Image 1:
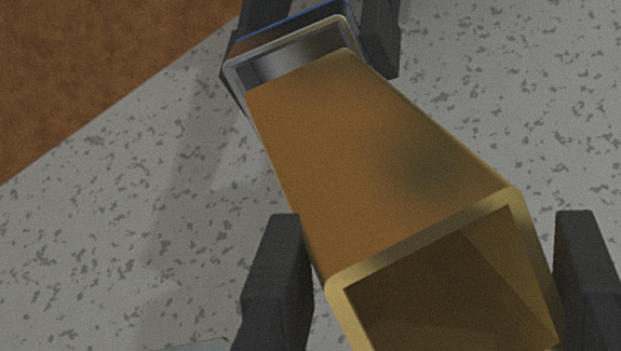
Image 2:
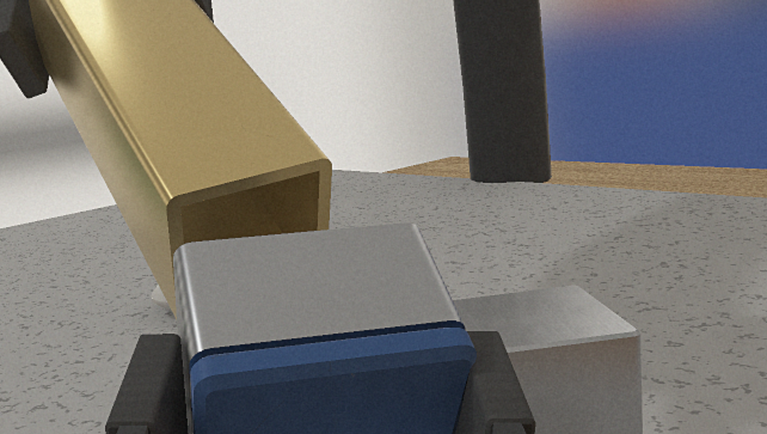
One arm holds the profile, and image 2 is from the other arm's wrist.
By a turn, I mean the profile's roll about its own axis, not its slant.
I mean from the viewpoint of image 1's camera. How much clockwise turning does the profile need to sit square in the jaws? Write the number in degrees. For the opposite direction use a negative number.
21
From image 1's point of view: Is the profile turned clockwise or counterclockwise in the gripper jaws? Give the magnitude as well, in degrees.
21° counterclockwise
